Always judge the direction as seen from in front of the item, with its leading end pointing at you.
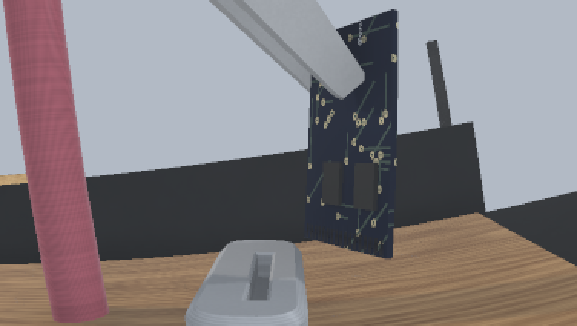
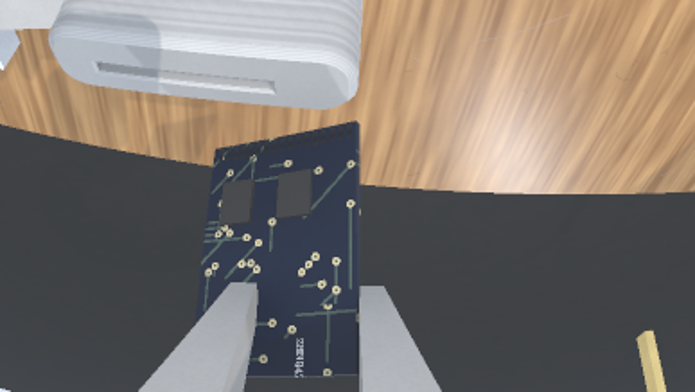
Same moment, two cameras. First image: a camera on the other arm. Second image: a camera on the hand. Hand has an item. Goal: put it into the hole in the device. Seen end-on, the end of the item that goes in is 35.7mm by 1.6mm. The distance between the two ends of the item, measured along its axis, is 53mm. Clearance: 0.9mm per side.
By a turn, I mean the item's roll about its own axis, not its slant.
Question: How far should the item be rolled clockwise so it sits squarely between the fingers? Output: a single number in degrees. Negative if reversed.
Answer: -25
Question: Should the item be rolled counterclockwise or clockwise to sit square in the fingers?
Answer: counterclockwise
